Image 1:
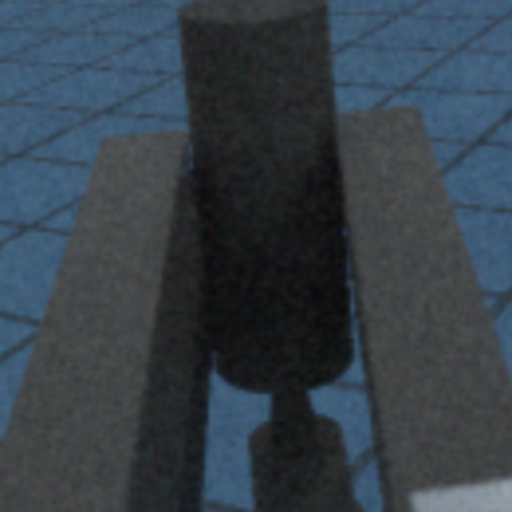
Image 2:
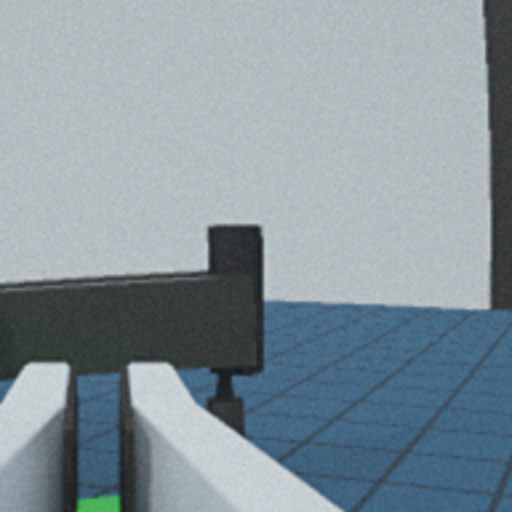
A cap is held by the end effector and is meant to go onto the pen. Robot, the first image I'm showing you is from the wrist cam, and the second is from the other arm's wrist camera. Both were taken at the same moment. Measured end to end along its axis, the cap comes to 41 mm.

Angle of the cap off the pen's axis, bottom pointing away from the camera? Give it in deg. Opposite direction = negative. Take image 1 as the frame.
-0.3
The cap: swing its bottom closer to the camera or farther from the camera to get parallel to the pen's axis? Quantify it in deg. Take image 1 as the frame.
0.3 degrees farther
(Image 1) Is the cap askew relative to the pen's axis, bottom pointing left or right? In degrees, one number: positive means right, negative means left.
-1.7
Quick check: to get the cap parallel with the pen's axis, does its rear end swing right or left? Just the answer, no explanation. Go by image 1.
left
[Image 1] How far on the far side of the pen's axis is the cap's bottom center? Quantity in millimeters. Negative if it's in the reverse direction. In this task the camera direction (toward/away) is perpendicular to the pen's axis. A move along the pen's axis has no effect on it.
3.5
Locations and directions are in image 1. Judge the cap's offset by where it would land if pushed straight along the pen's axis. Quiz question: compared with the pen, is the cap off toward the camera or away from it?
Away from it
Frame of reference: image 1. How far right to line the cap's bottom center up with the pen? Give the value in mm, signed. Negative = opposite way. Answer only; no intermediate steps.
0.0
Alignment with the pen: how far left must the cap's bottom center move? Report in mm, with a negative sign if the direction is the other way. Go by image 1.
0.0
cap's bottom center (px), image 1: x=285, y=362
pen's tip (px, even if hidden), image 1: x=287, y=379
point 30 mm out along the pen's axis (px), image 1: x=255, y=124
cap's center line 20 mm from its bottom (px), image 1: x=269, y=198
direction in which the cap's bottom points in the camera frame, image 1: [0.07, 0.98, 0.16]
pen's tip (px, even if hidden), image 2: x=224, y=372
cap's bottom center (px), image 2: x=236, y=371
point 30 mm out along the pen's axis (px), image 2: x=222, y=267
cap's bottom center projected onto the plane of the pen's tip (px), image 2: x=236, y=372
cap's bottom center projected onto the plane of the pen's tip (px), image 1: x=285, y=365
